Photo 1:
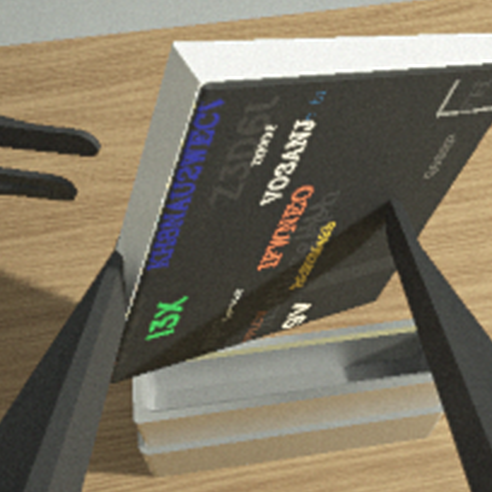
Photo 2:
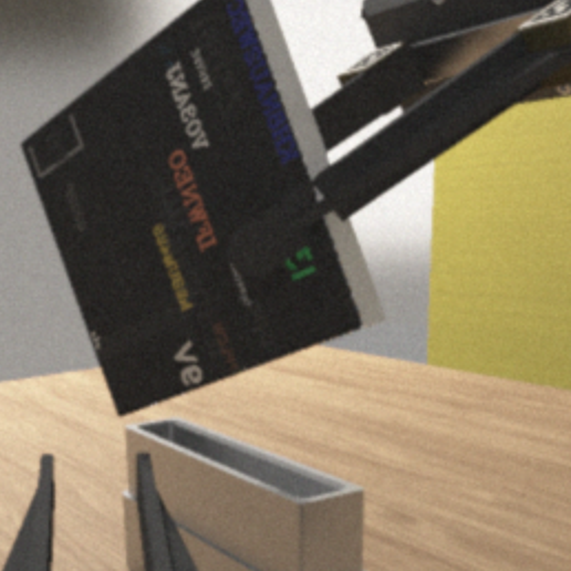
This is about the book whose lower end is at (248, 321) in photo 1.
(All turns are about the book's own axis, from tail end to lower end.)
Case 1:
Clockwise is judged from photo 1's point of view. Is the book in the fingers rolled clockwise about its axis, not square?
no
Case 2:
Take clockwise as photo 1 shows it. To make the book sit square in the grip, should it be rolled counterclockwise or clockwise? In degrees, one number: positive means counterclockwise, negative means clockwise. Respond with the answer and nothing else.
-29.6
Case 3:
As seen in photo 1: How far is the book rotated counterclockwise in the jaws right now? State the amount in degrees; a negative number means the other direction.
+29.6
